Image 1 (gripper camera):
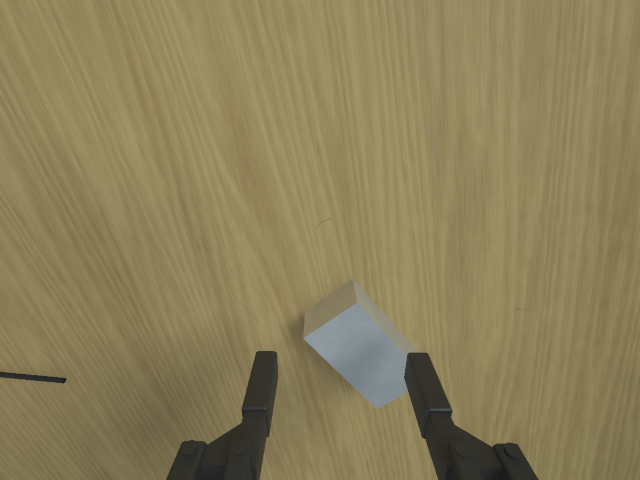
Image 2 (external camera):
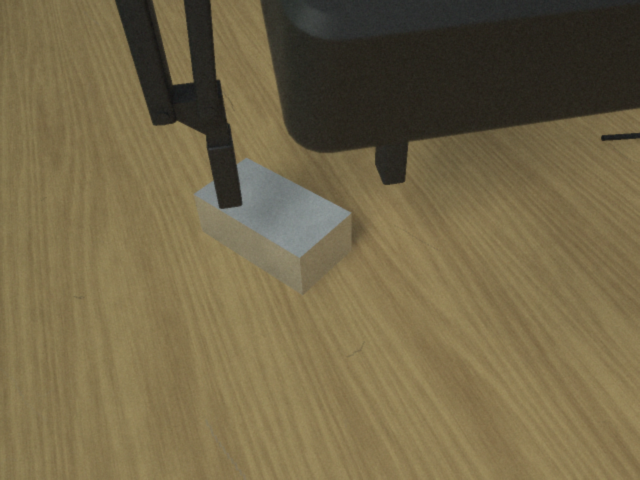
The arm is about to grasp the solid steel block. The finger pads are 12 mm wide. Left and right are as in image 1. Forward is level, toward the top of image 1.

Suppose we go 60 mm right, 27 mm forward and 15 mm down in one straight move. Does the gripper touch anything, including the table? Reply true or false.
false
